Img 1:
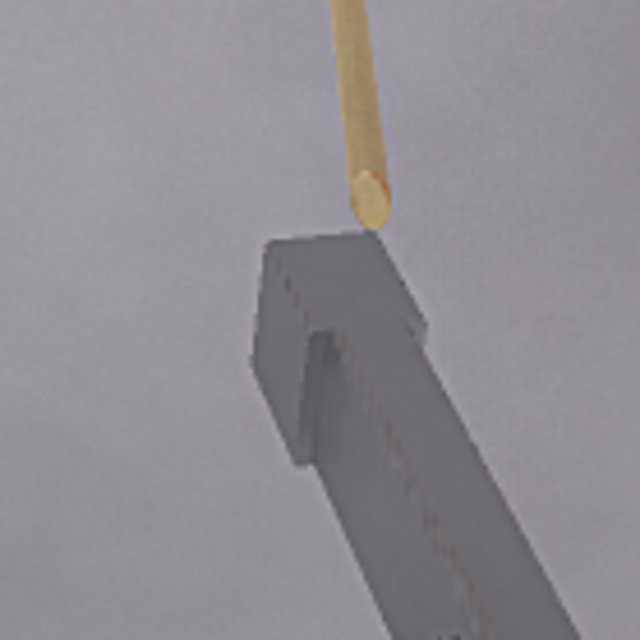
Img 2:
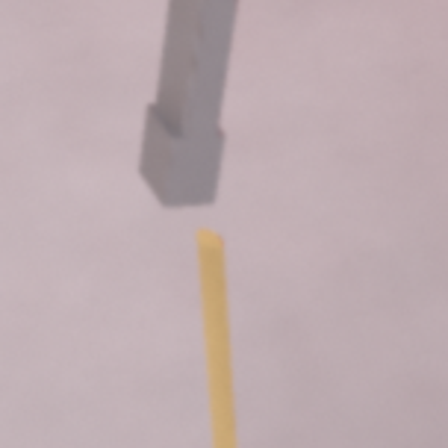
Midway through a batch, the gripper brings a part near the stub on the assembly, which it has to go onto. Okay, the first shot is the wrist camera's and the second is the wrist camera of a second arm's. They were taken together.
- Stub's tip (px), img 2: (209, 236)

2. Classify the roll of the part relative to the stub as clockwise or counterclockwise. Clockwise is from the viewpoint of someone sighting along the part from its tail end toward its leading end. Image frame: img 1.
Clockwise

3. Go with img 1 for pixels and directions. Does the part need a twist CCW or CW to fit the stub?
It needs a 15° twist CCW.
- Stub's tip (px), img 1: (371, 203)
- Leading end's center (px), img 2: (176, 188)
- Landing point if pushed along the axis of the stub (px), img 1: (306, 207)
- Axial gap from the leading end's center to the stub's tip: 10.2 mm
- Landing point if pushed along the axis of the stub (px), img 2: (181, 247)

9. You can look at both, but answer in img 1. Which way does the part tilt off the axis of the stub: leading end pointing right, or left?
Left

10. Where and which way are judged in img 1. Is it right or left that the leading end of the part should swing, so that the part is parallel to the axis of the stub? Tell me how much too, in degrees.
14 degrees right
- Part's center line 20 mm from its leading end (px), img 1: (409, 491)
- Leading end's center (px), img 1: (313, 298)
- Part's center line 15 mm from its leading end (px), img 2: (190, 88)
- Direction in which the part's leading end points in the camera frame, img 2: [-0.15, 0.82, 0.55]
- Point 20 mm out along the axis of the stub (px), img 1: (393, 390)

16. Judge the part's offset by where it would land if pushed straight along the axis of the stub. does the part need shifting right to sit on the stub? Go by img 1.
yes

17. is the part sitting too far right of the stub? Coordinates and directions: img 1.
no

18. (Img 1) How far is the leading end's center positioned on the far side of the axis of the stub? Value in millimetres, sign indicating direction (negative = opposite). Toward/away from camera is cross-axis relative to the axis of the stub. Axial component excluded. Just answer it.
-0.3
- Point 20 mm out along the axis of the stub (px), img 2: (201, 117)

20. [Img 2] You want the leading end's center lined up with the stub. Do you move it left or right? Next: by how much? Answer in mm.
4.1 mm right

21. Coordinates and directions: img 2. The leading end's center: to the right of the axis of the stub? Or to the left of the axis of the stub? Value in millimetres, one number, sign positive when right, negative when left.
-4.1
